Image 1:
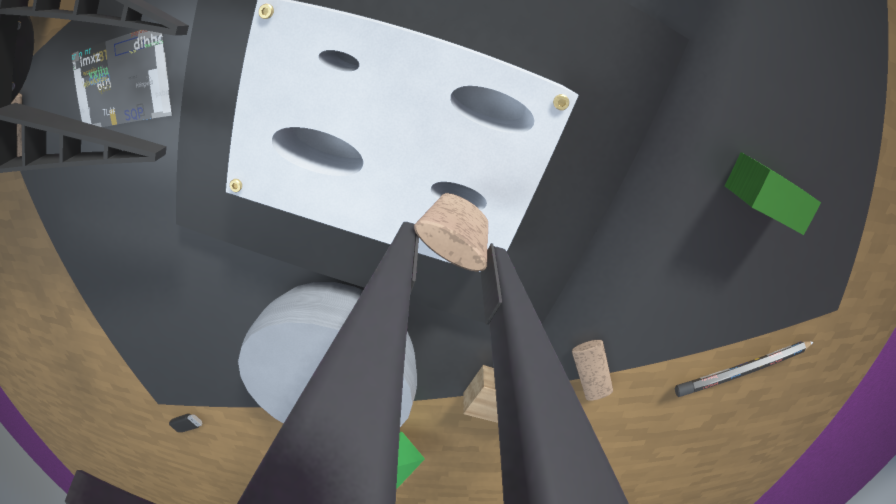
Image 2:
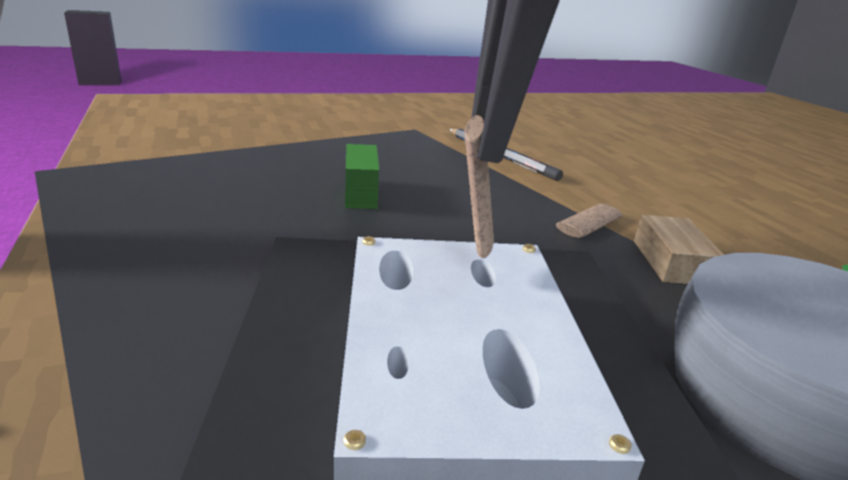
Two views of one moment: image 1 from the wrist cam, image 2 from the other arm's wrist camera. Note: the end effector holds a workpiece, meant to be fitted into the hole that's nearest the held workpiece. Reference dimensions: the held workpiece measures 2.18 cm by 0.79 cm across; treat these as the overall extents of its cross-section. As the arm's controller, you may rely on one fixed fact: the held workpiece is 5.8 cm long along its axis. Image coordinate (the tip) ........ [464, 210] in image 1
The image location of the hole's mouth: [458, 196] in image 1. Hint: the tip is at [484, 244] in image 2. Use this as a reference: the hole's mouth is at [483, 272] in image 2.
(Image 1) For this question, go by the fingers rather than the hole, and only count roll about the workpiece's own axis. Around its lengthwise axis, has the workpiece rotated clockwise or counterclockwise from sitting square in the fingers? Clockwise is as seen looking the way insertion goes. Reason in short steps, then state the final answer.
Across its tip, its midline runs from [443, 196] to [486, 224]
Square in the fingers, that would run from [441, 202] to [488, 218]
So it's rolled about 14° clockwise
So: clockwise
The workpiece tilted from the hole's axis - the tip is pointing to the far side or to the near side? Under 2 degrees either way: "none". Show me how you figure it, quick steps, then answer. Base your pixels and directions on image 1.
Tip at [464, 210]
50 mm back along its center line: [453, 239]
If it were straight, that would be at [465, 282]
The difference has a component of 39.4 px to the near side
At about 3.02 px/mm, that's 39.4 / 3.02 = 13.0 mm
Its rear end leans asin(13.0 / 50) = 15° that way, so its tip points to the far side
So: far side
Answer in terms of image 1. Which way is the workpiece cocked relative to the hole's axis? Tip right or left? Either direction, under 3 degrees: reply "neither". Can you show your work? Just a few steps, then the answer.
Tip at [464, 210]
50 mm back along its center line: [453, 239]
If it were straight, that would be at [465, 282]
The difference has a component of 12.8 px left
At about 3.55 px/mm, that's 12.8 / 3.55 = 3.6 mm
Its rear end leans asin(3.6 / 50) = 4° that way, so its tip points right
So: right
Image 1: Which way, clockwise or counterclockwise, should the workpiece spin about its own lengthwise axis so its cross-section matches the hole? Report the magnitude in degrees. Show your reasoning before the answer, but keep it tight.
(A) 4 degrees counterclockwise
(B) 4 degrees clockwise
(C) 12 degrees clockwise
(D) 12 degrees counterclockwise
Across its tip, its midline runs from [443, 196] to [486, 224]
Matched to the hole, that would run from [441, 201] to [488, 219]
So it's rolled about 12° clockwise
So: D
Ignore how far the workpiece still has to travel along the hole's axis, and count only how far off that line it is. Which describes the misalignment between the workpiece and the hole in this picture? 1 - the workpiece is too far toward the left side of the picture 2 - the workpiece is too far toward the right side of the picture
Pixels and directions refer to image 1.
2
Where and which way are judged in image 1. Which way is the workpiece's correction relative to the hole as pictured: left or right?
Left
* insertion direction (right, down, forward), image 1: [0.03, -0.50, 0.86]
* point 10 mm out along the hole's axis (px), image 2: [485, 253]
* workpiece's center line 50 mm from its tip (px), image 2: [476, 144]
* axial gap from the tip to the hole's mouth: 13.5 mm
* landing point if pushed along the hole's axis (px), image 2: [481, 270]
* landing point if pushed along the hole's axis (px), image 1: [464, 197]
